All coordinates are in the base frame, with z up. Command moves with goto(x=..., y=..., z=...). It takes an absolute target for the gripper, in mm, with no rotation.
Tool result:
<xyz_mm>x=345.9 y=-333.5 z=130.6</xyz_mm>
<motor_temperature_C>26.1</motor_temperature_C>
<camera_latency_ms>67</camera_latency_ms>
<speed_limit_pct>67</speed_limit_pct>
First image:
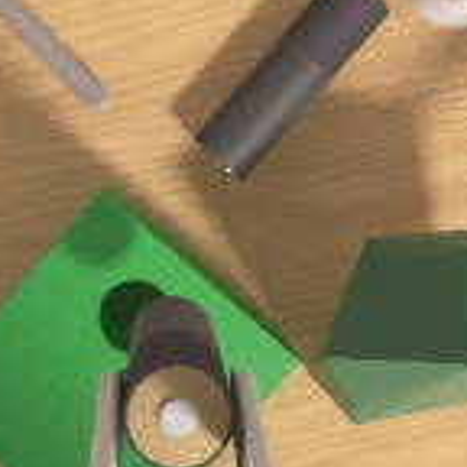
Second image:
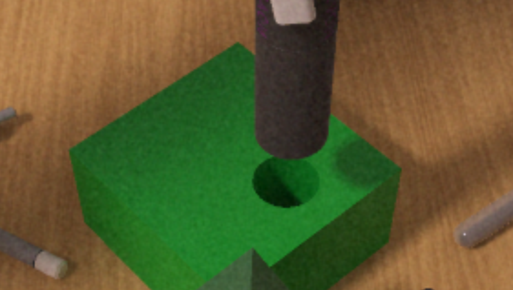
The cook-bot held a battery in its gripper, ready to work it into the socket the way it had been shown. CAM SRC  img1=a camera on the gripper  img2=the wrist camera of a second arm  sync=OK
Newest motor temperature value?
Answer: 26.1 C
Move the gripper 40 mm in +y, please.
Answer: goto(x=345.9, y=-293.5, z=130.6)
